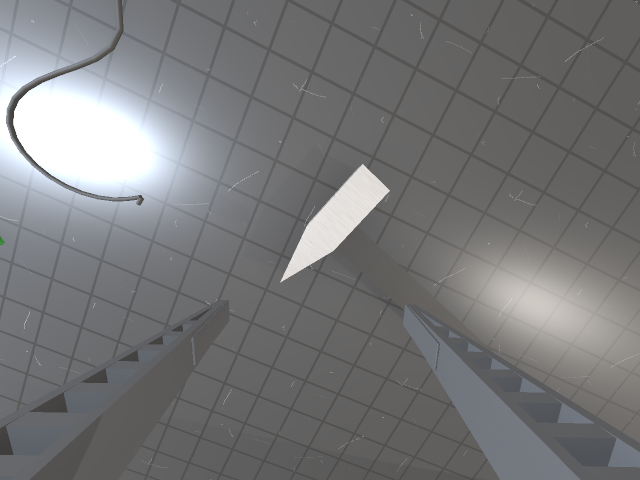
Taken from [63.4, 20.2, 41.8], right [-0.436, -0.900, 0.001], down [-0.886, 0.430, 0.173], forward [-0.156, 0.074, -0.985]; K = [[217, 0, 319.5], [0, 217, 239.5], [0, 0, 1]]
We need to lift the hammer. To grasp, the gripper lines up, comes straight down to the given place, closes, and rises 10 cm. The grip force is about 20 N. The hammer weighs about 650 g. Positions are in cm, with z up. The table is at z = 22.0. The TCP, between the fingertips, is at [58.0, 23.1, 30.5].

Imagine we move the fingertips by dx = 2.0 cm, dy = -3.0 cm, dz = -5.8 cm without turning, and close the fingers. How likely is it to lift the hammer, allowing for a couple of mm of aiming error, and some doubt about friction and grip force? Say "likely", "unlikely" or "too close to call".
too close to call

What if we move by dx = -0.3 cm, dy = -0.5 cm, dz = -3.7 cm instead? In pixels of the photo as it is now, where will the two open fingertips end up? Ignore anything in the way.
[258, 285] and [392, 288]

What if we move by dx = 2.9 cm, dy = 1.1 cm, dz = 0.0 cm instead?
[184, 273] and [365, 277]

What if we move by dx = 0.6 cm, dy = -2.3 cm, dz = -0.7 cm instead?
[263, 279] and [432, 283]

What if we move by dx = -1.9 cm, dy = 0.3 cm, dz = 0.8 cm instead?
[236, 349] and [418, 353]

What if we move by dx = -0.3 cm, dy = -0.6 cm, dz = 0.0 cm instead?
[240, 310] and [415, 314]

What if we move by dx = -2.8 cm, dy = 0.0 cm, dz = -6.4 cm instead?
[275, 301] and [388, 303]

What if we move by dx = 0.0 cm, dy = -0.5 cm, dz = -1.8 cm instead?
[248, 292] and [400, 296]
